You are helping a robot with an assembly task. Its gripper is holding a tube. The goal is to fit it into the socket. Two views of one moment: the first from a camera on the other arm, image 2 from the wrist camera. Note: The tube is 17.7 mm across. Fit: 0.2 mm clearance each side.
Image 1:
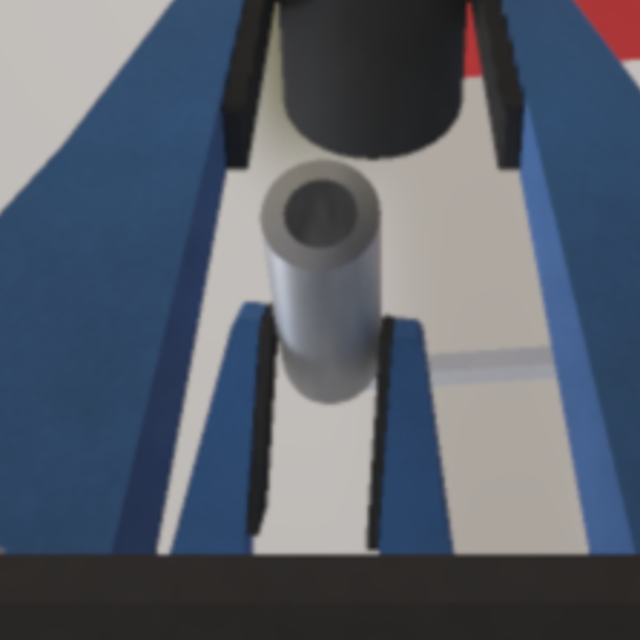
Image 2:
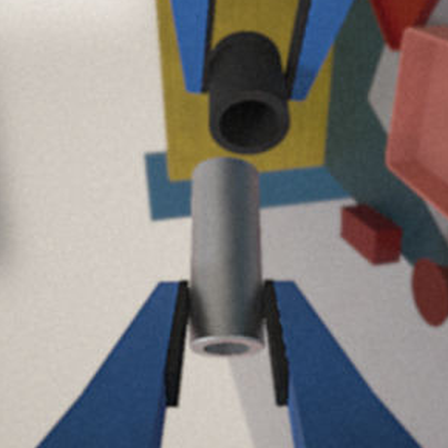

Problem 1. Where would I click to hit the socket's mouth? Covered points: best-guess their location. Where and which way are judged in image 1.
(373, 92)

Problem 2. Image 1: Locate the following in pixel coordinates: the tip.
(320, 212)

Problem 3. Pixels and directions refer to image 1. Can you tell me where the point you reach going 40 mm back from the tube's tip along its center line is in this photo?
(330, 334)

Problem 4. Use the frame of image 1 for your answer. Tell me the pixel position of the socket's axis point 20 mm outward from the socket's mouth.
(373, 197)

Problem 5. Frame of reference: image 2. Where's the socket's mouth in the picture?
(249, 124)

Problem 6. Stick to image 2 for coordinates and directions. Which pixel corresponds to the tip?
(225, 176)

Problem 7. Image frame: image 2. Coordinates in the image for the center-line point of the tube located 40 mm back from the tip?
(226, 319)

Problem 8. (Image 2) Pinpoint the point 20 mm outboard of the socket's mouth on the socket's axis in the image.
(252, 172)

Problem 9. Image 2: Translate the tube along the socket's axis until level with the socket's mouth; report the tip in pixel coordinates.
(223, 121)

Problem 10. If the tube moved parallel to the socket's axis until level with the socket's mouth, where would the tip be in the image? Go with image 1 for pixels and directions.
(316, 95)

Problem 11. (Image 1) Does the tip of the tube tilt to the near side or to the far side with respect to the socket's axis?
Near side

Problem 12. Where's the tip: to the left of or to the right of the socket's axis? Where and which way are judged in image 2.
Left

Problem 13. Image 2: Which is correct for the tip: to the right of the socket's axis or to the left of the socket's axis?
Left
